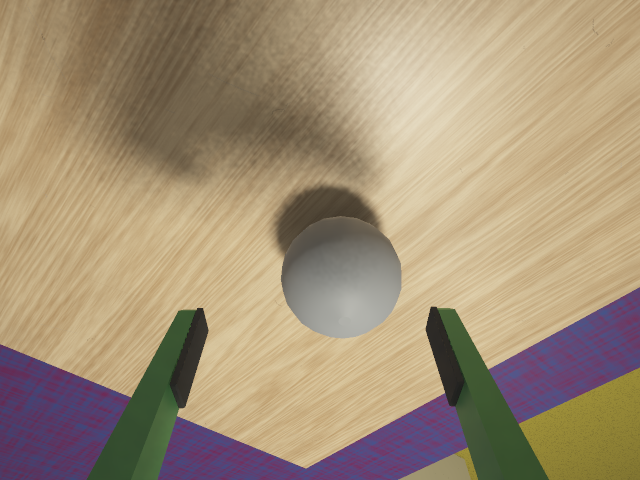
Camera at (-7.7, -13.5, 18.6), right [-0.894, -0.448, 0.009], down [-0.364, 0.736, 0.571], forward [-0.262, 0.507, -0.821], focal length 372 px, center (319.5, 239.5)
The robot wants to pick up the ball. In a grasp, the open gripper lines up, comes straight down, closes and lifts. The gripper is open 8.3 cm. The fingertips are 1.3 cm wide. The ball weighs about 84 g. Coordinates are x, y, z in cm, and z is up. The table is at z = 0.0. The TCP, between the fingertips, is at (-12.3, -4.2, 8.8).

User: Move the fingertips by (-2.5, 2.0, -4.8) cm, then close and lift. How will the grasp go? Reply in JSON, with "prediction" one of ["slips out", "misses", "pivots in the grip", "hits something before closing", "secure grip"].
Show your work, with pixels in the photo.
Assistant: Open fingertips: (263, 289) and (421, 288)
Their height above the table: 4.0 cm
Way in: clear.
The fingers overlap it by 2.4 cm from their tips.
Width at the pads: 6.1 cm
Once gripped, the pads press on it about 10° from head-on.
Weight: about 84 g
Center of mass: (341, 276), 0.2 cm horizontally from the middle of where it's gripped
The pads can hold that.
Answer: {"prediction": "secure grip"}

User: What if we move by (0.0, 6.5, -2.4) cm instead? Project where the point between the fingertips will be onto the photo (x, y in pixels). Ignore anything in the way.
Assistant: (261, 362)

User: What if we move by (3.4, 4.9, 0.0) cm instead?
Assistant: (192, 367)

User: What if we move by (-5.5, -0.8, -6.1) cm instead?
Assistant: (415, 257)

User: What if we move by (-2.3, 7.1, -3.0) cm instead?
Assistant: (297, 371)

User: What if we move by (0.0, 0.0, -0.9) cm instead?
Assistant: (317, 301)

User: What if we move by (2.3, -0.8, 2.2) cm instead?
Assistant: (259, 333)

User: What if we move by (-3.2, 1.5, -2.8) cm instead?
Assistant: (363, 314)

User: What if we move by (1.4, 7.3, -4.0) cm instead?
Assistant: (235, 340)
